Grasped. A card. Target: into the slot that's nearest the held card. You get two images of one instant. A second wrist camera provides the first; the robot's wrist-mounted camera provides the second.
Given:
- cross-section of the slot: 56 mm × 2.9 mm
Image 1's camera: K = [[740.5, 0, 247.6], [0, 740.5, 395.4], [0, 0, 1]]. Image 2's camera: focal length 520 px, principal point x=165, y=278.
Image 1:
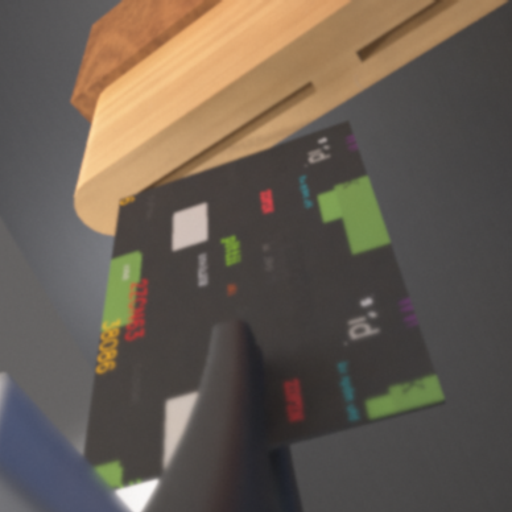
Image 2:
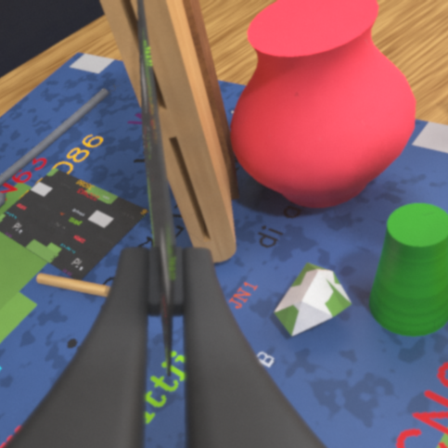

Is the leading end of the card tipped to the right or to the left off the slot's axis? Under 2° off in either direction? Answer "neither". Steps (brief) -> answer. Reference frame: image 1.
Leading end at x=231, y=162
50 mm back along its center line: x=241, y=297
If it were straight, that would be at x=226, y=324
The difference has a component of 13.2 px to the right
At about 5.63 px/mm, that's 13.2 / 5.63 = 2.3 mm
Its tail end leans asin(2.3 / 50) = 3° that way, so its leading end points to the left
=> Left
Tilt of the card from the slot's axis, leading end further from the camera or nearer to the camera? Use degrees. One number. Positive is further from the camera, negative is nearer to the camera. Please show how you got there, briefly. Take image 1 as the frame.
If it were straight, the card would be seen about 34° from end-on
It's seen about 27° from end-on
Its tail end leans 34 - 27 = 7° nearer to the camera, so its leading end points further from the camera
=> 7
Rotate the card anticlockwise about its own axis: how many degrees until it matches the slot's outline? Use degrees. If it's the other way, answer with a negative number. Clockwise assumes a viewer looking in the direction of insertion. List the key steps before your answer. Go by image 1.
Across its leading end, its midline runs from x=126, y=198 to x=342, y=123
Matched to the slot, that would run from x=143, y=223 to x=329, y=93
So it's rolled about 17° clockwise
=> 17
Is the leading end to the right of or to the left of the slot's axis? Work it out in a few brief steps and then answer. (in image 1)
Leading end at x=231, y=162, slot at x=211, y=151
Gap along the axis ≈ 9.0 mm
Pushed straight in, it lands at x=231, y=139
Its miss has a component of 19.6 px to the right
Scale that way ≈ 4.32 px/mm
Offset = 19.6 / 4.32 = 4.5 mm
=> Right
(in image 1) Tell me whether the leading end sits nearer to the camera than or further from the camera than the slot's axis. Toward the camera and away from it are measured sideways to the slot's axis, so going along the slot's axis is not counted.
Nearer
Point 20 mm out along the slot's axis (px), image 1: x=208, y=204
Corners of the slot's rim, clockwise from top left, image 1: x=119, y=204, x=310, y=80, x=317, y=91, x=127, y=212
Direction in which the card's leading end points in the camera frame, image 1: [-0.05, -0.70, 0.71]
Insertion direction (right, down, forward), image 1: [0.00, -0.78, 0.62]
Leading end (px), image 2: x=141, y=65
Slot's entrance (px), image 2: x=136, y=31
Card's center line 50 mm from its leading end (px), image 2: x=155, y=192
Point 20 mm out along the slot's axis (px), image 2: x=133, y=67
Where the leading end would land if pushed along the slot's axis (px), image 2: x=141, y=49
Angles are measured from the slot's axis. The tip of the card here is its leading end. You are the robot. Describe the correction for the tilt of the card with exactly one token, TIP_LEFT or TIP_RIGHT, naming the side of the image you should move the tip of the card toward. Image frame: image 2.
TIP_RIGHT
